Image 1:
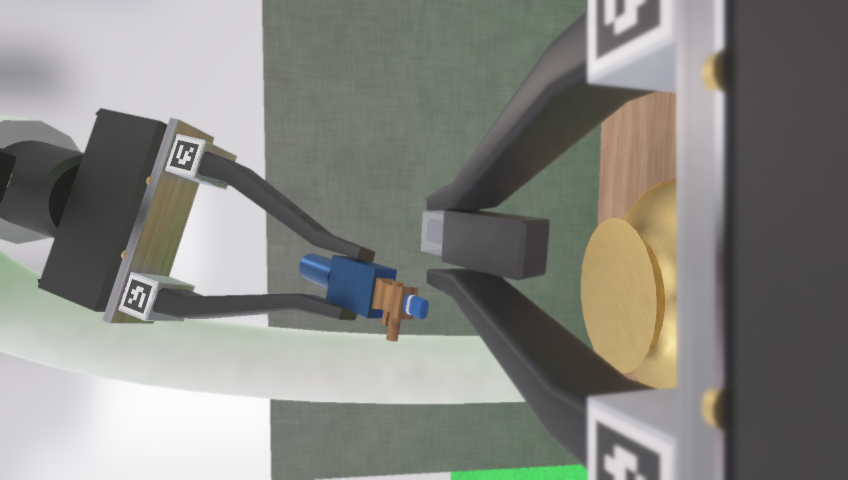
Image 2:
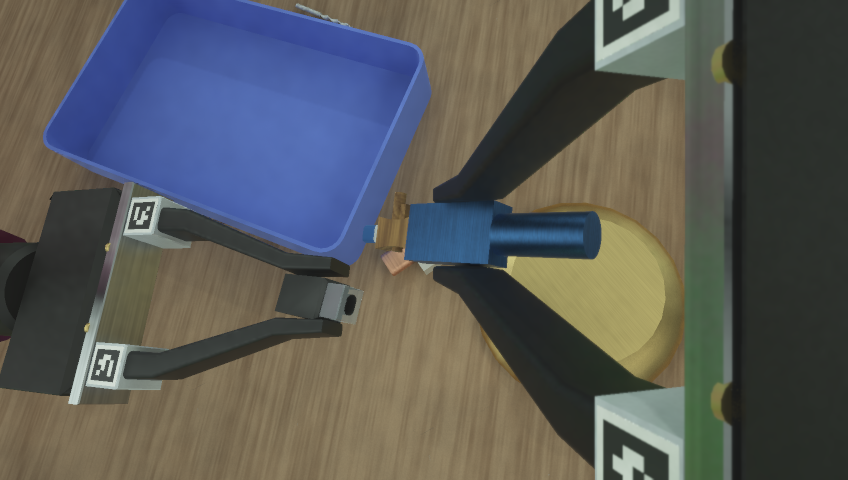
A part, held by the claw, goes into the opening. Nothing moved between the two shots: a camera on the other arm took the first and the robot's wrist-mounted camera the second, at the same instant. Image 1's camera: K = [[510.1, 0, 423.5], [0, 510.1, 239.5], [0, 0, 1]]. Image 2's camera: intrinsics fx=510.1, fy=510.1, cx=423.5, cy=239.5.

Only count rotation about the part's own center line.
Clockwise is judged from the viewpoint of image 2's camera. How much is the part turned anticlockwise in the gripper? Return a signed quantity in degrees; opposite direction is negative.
-9.7
